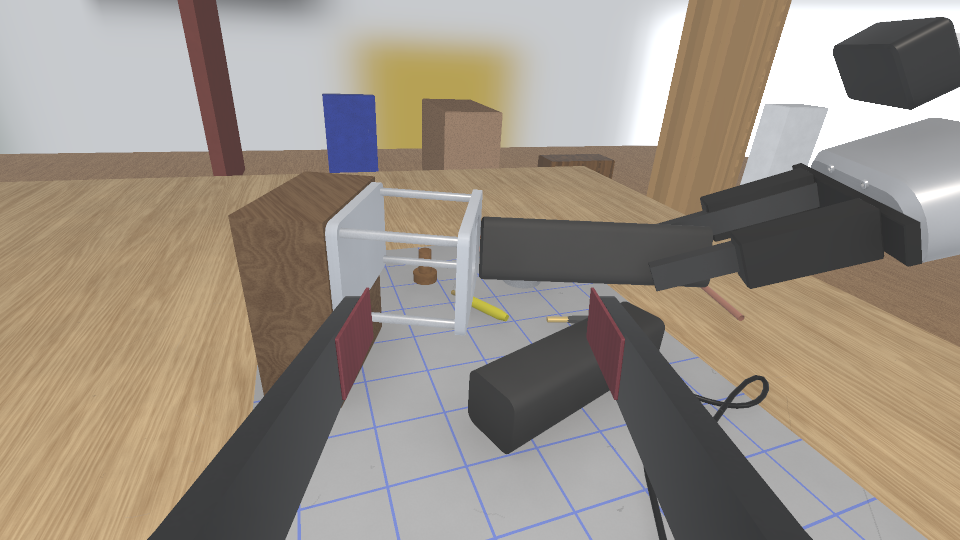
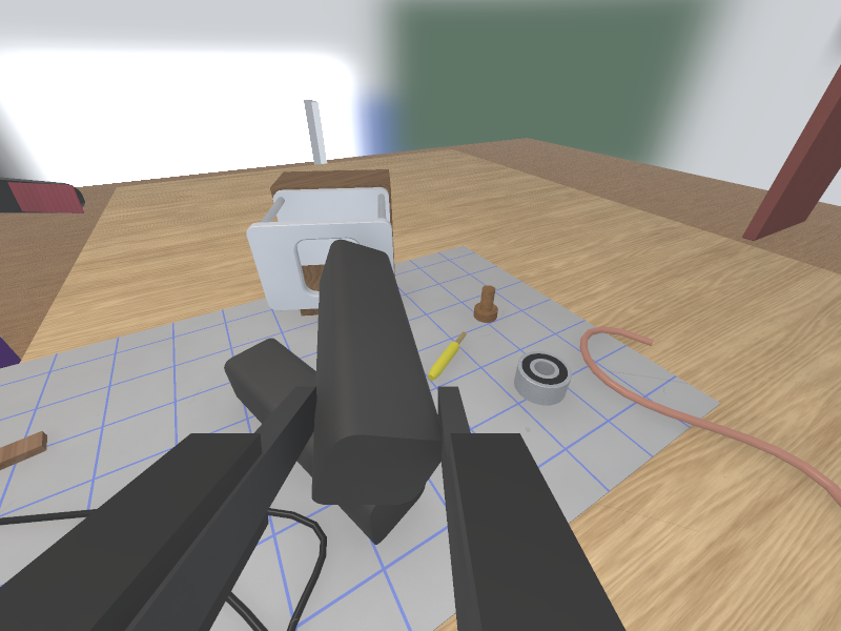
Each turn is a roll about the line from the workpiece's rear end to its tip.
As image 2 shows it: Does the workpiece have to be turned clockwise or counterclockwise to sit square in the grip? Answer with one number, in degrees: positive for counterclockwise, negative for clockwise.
+23.7
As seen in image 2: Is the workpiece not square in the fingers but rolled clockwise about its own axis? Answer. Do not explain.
yes
